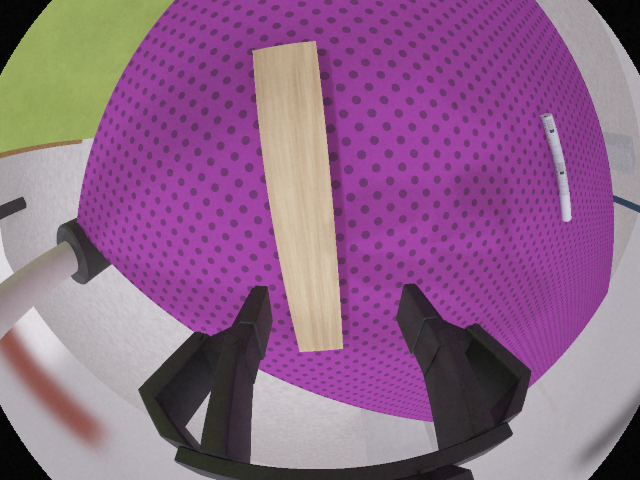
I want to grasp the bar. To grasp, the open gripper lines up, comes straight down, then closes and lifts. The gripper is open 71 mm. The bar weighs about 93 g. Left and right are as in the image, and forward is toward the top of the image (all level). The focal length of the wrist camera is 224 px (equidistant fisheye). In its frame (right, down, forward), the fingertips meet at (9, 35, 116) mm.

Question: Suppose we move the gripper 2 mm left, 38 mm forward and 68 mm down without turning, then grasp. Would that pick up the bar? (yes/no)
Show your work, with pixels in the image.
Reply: Open fingertips: (281, 206) and (375, 206)
Their height above the table: 5 mm
Way in: a finger hits the bar at (277, 192).
Answer: no

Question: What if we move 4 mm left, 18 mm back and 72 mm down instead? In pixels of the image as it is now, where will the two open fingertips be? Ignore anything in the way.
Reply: (283, 269) and (366, 268)

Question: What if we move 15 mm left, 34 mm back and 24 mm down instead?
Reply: (261, 321) and (360, 321)

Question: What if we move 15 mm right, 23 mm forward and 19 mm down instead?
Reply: (299, 251) and (419, 250)
